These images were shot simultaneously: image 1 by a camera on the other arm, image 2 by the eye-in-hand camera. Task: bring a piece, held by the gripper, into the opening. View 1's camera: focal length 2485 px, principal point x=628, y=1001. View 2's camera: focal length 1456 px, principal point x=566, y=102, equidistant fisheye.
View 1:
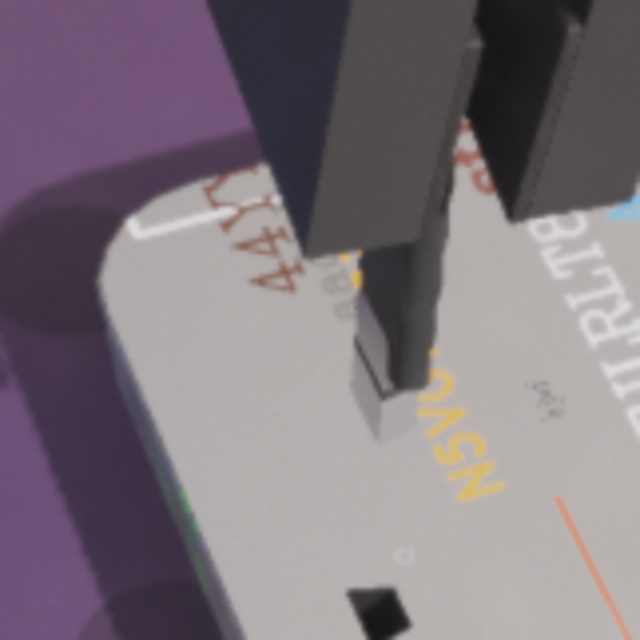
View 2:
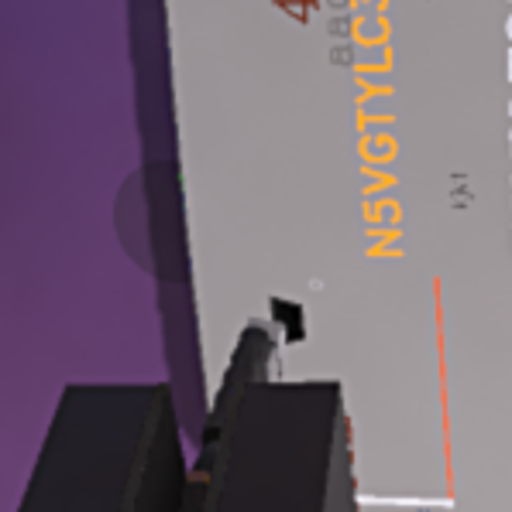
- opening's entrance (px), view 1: x=380, y=613
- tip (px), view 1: x=384, y=415
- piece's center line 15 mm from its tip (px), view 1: x=401, y=253
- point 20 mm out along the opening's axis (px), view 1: x=366, y=436
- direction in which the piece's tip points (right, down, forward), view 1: [-0.16, 0.50, 0.85]
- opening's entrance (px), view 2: x=287, y=321
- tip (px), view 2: x=269, y=341
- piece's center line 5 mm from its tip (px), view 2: x=261, y=362
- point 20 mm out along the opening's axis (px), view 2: x=234, y=403
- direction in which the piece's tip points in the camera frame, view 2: [-0.05, -0.25, 0.97]
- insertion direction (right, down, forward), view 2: [0.08, -0.25, 0.97]
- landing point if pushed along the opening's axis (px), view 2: x=309, y=281
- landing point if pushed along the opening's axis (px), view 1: x=394, y=555
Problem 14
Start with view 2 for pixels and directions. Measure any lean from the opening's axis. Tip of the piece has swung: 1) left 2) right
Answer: 1
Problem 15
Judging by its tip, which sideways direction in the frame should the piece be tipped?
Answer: Right
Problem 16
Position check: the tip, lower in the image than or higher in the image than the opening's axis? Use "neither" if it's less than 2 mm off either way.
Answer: higher
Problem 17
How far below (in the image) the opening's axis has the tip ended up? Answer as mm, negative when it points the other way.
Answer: -4.8
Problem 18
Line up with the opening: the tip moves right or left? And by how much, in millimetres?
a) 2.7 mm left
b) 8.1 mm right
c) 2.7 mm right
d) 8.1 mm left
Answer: a
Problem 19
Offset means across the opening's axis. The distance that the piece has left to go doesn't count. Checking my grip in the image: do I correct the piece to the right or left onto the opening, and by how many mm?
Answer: Left, 2.7 mm
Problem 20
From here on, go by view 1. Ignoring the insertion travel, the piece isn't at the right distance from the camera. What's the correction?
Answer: Bring it closer to the camera.
